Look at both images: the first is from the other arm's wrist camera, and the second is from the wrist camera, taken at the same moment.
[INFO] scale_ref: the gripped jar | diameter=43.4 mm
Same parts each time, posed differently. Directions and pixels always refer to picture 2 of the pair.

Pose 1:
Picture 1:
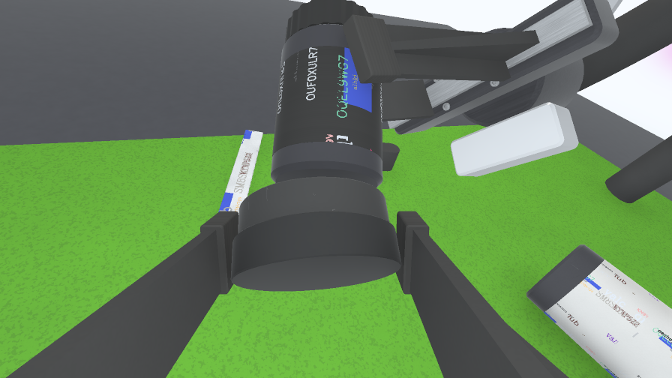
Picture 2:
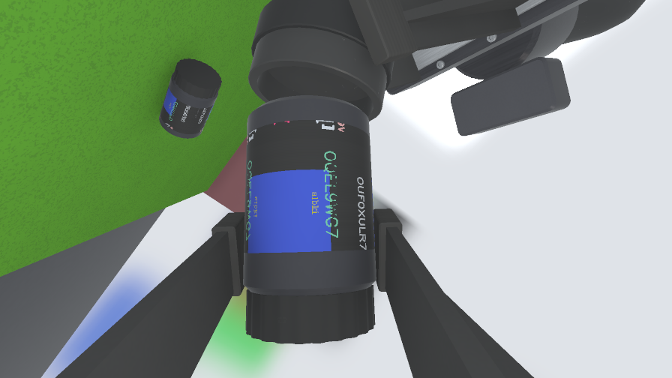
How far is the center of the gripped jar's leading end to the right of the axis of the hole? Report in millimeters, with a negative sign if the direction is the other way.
-0.6
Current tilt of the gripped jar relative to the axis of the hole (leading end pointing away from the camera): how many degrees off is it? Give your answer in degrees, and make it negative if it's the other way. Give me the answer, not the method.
2.1
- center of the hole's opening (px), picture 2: (315, 99)

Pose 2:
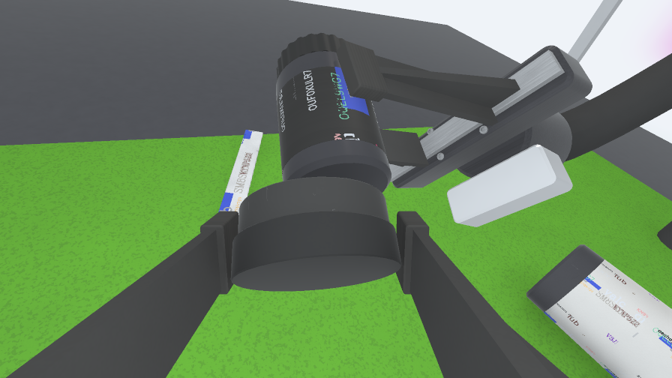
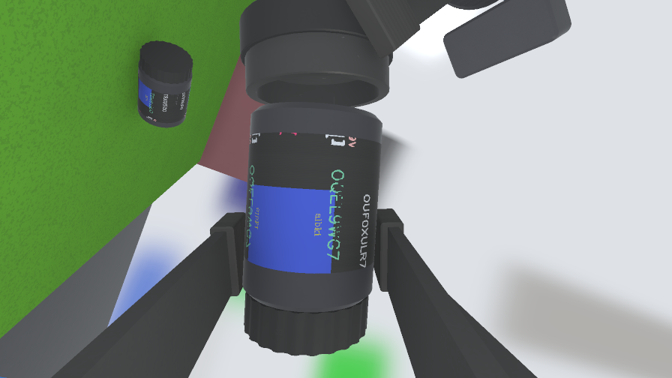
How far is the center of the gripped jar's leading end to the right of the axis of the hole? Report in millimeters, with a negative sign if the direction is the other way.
-0.4
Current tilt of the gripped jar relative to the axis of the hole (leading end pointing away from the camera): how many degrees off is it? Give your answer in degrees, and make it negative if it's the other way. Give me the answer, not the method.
-0.9
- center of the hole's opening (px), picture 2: (318, 95)

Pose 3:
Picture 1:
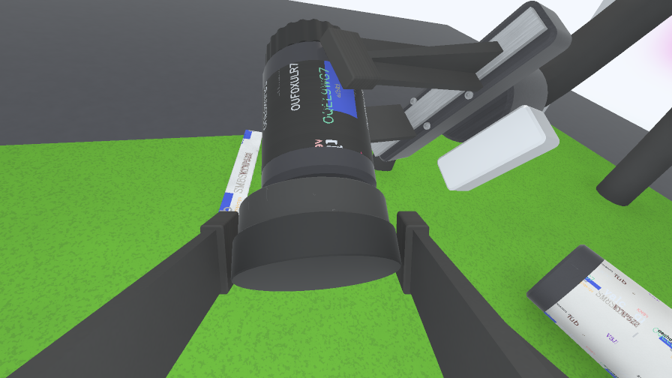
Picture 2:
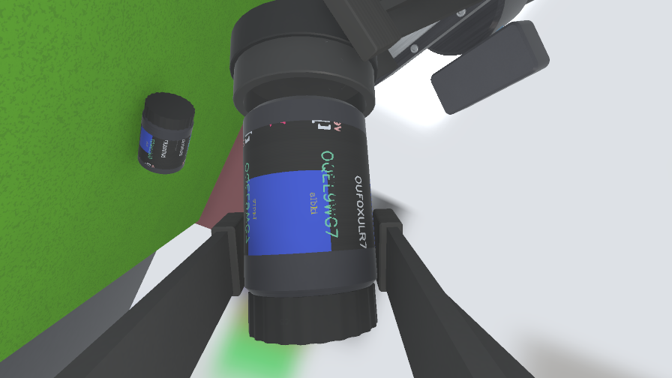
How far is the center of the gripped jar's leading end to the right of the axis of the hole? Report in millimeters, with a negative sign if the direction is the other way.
-0.3
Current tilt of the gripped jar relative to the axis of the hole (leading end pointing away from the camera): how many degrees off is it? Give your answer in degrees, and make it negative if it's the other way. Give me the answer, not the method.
-0.4
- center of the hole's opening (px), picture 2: (305, 108)

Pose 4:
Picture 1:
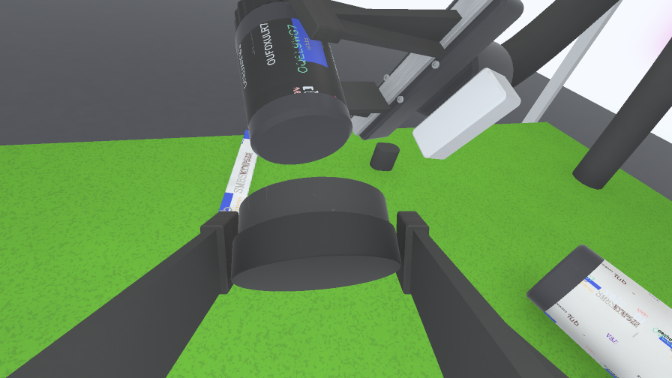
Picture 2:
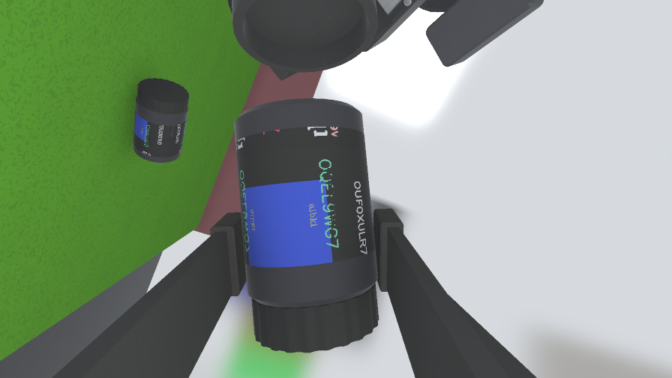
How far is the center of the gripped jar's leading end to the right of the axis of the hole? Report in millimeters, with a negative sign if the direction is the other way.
-5.3
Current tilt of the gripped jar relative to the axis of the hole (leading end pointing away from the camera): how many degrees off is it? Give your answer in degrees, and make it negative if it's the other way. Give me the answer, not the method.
-9.1
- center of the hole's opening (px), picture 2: (307, 33)

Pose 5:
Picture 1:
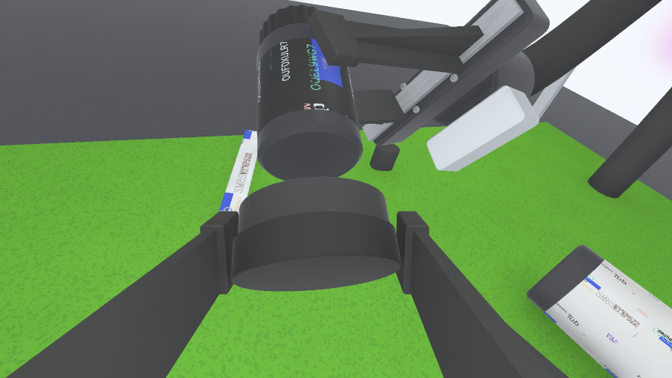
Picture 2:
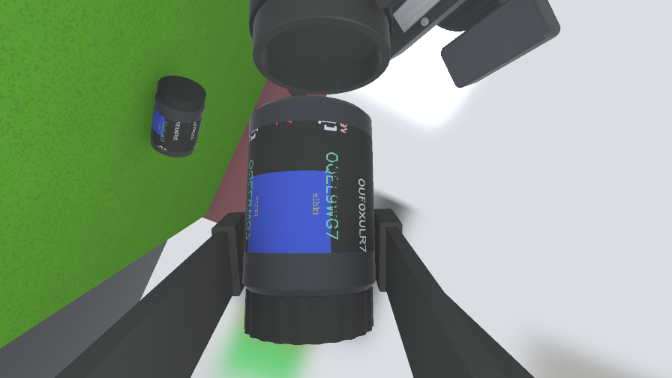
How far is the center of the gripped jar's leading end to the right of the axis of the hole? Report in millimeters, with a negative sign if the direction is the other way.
-4.3
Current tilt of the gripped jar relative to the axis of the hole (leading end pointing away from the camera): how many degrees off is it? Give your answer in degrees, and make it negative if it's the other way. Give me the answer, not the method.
-0.7
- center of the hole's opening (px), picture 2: (322, 63)
